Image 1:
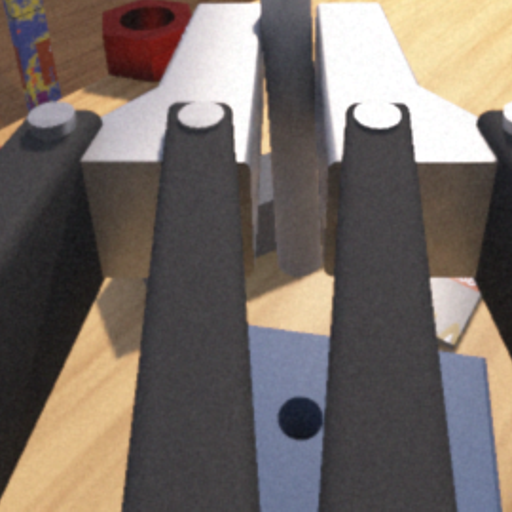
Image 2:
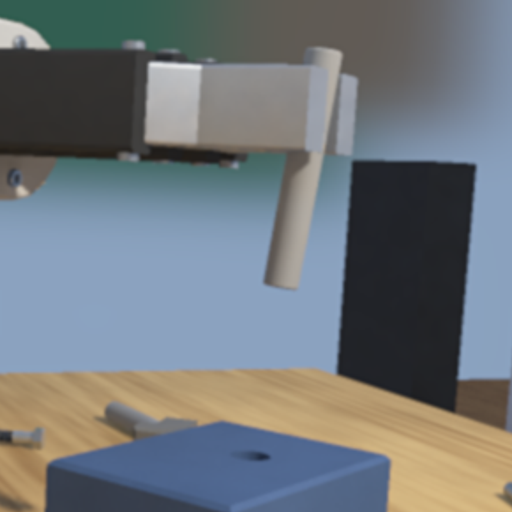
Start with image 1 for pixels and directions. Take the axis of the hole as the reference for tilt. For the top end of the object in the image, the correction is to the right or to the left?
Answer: right
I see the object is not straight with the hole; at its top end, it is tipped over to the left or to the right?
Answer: It is tipped to the left.
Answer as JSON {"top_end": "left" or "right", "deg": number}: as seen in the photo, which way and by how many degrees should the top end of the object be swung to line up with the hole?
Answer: {"top_end": "right", "deg": 3}
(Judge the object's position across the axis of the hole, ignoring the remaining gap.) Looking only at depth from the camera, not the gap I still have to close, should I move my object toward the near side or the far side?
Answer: Toward the near side.
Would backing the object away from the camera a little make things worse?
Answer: Yes
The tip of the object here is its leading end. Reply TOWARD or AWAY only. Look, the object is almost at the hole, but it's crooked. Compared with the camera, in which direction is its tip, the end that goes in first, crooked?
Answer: TOWARD
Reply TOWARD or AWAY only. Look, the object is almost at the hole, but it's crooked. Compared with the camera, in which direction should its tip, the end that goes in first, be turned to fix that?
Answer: AWAY
